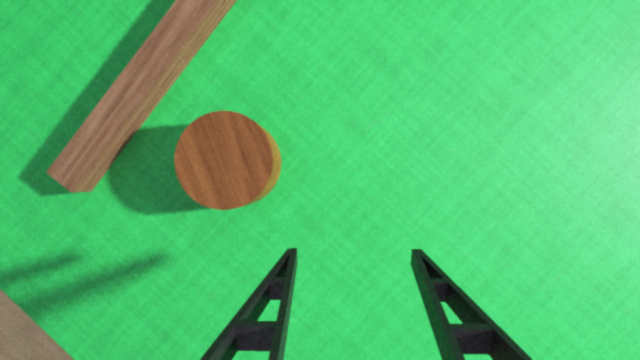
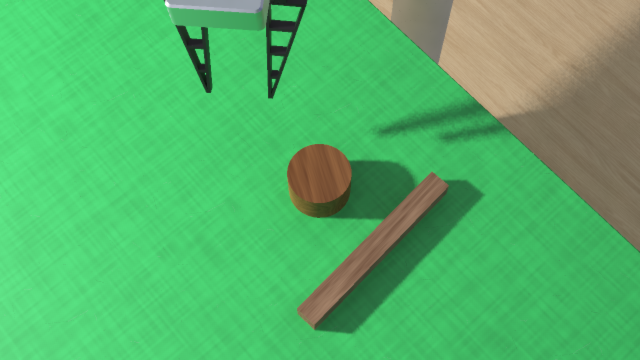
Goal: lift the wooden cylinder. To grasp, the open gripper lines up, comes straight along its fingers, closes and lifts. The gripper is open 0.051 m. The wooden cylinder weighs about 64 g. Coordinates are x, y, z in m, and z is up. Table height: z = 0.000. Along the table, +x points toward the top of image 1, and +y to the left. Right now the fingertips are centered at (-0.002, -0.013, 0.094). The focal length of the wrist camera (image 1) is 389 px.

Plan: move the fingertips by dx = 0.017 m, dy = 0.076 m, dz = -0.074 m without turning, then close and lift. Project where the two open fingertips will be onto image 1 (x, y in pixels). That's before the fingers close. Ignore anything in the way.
(190, 205) and (269, 206)

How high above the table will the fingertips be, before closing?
0.020 m

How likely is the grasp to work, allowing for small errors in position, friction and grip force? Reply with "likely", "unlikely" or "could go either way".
unlikely
